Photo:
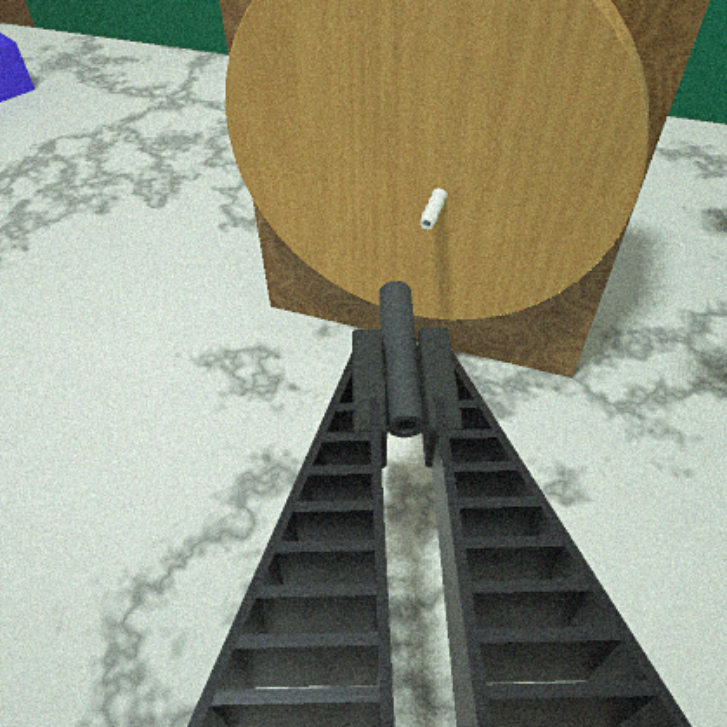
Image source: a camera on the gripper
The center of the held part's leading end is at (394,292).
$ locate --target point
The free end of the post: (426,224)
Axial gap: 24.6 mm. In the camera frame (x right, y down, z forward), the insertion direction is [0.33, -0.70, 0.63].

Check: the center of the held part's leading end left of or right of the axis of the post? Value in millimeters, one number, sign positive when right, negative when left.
-0.3

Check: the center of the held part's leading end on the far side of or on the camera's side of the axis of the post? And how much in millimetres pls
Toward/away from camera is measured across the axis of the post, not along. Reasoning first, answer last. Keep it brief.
Leading end at (394,292), post at (426,224)
Gap along the axis ≈ 24.6 mm
Pushed straight on, it lands at (420,235)
Its miss has a component of 13.2 px away from the camera
Scale that way ≈ 2.86 px/mm
Offset = 13.2 / 2.86 = 4.6 mm
Final answer: Far side, 4.6 mm
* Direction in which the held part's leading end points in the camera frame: [-0.01, -0.74, 0.67]
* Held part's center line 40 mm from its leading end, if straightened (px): (341,411)
